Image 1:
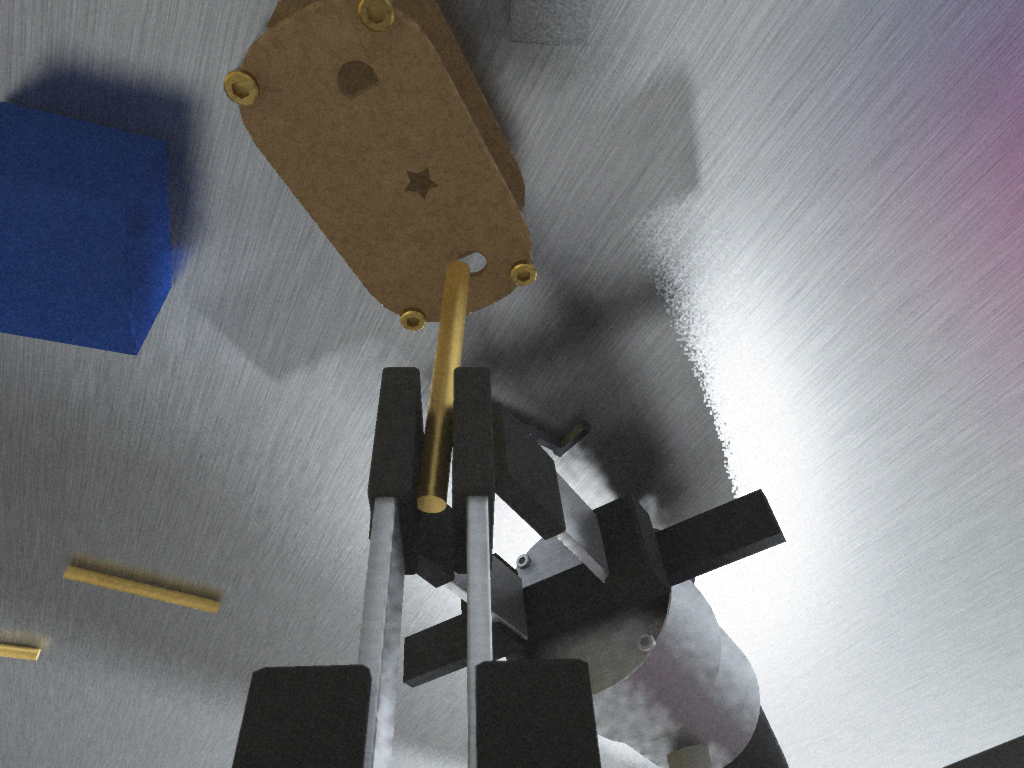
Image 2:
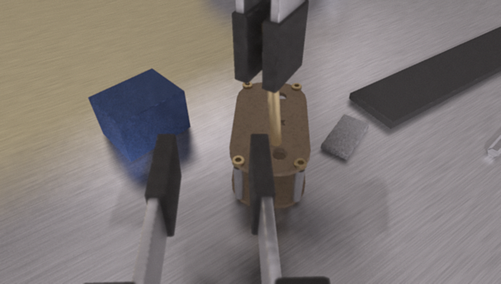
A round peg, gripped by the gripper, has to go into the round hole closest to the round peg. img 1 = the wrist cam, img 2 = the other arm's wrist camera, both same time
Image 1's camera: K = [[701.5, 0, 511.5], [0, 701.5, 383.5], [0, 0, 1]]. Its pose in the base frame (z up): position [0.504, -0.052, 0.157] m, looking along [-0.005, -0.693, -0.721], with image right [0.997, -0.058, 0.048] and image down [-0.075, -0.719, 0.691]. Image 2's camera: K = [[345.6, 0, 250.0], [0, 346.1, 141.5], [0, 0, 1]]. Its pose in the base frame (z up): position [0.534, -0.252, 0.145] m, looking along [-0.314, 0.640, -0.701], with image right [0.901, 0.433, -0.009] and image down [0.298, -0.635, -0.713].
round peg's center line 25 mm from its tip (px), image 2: (273, 101)
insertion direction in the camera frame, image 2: [0.01, 0.71, 0.70]
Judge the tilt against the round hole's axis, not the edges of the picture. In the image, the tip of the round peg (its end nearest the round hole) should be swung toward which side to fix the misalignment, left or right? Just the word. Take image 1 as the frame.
left
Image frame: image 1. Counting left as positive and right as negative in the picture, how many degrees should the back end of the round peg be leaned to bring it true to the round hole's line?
-4°
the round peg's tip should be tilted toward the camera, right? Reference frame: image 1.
no
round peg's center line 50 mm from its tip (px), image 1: (437, 450)
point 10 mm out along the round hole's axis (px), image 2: (280, 138)
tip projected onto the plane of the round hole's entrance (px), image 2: (276, 149)
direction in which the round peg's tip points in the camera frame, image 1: [0.02, -0.73, 0.68]
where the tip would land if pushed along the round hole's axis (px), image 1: (458, 258)
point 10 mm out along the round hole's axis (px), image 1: (472, 291)
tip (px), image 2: (276, 142)
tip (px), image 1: (458, 269)
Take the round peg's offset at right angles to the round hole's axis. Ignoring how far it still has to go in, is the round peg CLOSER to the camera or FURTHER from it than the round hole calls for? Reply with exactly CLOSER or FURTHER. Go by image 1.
CLOSER
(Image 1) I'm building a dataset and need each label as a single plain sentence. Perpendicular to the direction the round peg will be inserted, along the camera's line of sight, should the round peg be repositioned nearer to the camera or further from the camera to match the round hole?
It should be repositioned further from the camera.
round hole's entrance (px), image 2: (279, 153)
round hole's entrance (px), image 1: (471, 265)
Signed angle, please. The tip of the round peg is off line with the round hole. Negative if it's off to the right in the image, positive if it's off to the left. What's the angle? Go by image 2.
-5°
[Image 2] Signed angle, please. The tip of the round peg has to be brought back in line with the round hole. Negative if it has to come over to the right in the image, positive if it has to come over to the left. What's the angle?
5°
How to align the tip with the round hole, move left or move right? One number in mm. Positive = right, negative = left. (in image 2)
2
